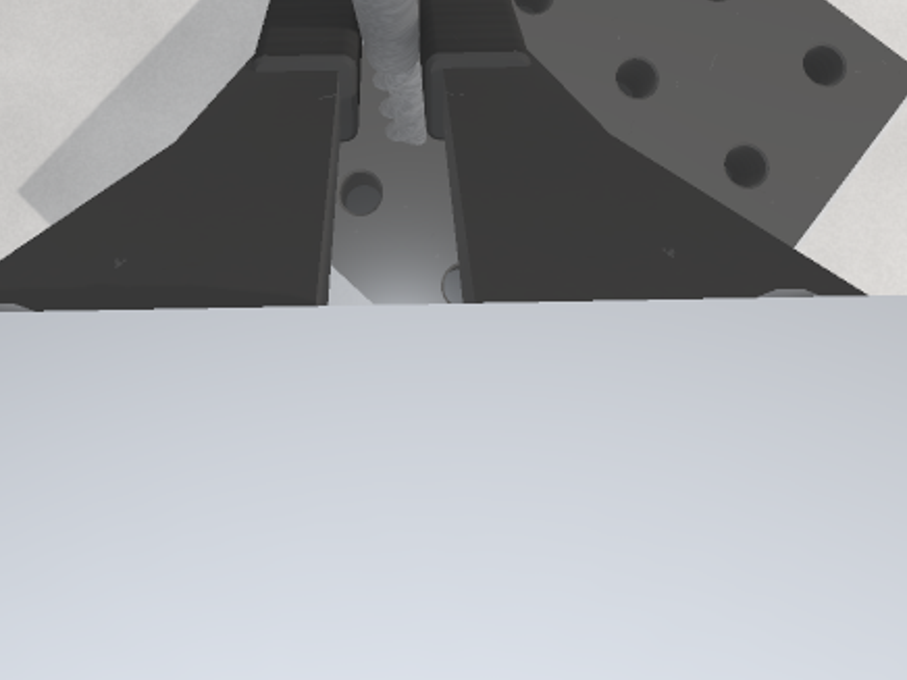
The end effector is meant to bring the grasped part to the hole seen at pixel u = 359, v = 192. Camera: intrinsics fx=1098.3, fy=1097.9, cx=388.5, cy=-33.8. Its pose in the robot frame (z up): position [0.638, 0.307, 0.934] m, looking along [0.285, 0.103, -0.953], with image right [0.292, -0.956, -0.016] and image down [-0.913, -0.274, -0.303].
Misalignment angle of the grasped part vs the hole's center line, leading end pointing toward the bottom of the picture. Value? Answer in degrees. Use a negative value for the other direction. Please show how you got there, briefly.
Leading end at (406, 132)
50 mm back along its center line: (391, 40)
If it were straight, that would be at (406, 59)
The difference has a component of 19.2 px toward the top of the picture
At about 8.98 px/mm, that's 19.2 / 8.98 = 2.1 mm
Its upper end leans asin(2.1 / 50) = 2° that way, so its leading end points toward the bottom of the picture
=> 2
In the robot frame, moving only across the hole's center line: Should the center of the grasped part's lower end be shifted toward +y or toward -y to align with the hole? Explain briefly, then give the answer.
Move to the right ≈ -8.2 mm, along [0.29, -0.96, 0.00]
Move toward the bottom of the picture ≈ 5.9 mm, along [-0.96, -0.29, 0.00]
y: -8.2 × -0.96 + 5.9 × -0.29 = 6.2 mm
=> +y
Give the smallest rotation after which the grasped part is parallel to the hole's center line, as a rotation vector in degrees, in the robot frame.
[2, -2, 0]
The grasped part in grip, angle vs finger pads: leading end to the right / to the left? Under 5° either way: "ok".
ok
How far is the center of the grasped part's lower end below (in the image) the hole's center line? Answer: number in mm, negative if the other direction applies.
-5.9
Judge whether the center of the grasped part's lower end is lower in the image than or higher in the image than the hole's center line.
higher
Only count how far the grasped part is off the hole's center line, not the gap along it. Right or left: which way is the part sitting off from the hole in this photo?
right
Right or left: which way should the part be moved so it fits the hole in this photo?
left
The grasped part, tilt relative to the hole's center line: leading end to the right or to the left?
right
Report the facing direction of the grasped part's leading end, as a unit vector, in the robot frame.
[-0.03, -0.04, -1.00]
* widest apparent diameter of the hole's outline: 42 px
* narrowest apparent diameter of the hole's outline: 41 px
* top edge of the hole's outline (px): (360, 171)
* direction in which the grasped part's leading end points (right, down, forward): [0.05, 0.34, 0.94]
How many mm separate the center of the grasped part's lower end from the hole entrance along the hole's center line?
Hard to tell when looking along the axis: probably 19 to 40 mm. A side view would settle it.
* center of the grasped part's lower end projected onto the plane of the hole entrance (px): (406, 158)
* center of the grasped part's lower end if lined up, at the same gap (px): (352, 172)
